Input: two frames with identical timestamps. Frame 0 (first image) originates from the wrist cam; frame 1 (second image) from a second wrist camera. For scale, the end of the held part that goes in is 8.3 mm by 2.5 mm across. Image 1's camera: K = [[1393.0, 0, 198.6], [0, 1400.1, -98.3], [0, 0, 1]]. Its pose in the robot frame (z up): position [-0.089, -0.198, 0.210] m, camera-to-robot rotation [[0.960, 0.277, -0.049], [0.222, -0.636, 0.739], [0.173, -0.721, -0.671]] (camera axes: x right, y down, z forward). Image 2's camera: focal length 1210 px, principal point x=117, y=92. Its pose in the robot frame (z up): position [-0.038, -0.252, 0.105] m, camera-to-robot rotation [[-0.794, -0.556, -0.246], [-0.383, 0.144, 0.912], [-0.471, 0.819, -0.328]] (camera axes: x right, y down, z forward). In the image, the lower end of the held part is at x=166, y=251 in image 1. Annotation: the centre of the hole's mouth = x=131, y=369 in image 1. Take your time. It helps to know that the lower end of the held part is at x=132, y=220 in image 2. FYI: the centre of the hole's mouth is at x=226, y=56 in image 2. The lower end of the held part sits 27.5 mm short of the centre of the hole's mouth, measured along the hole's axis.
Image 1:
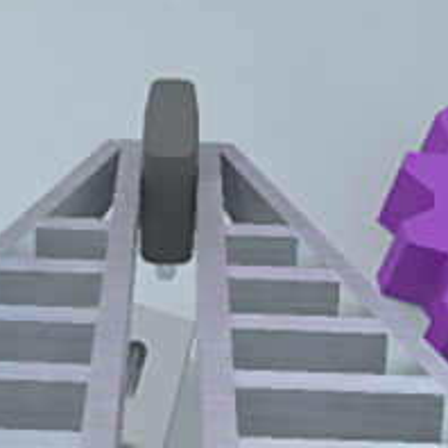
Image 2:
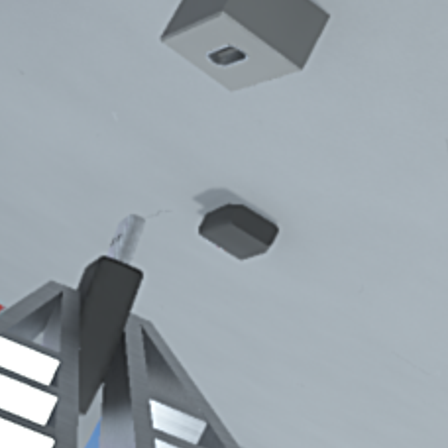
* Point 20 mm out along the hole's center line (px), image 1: x=153, y=289
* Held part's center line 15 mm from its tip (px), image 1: x=169, y=178
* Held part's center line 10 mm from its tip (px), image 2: x=106, y=289
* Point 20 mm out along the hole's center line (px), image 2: x=161, y=174
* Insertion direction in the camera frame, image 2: [0.47, -0.82, 0.33]
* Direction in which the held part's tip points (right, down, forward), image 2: [0.35, -0.88, 0.33]
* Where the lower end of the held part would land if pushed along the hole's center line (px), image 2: x=223, y=56
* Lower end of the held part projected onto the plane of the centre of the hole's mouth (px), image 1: x=134, y=365
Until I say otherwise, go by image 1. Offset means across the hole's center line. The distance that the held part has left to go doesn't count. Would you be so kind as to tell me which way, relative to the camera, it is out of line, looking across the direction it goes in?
Away from the camera
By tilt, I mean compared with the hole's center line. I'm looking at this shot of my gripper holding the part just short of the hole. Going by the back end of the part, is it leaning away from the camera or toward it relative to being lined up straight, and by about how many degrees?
Toward the camera, 2°
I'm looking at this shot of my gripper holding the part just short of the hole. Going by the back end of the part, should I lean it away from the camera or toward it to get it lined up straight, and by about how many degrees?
Away from the camera, 2°
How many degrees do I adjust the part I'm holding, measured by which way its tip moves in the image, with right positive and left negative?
-7°
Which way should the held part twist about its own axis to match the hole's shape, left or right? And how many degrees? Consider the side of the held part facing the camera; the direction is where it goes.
12° left
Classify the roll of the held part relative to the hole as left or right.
Right
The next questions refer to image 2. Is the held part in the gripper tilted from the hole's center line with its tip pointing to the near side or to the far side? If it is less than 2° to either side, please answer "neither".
neither
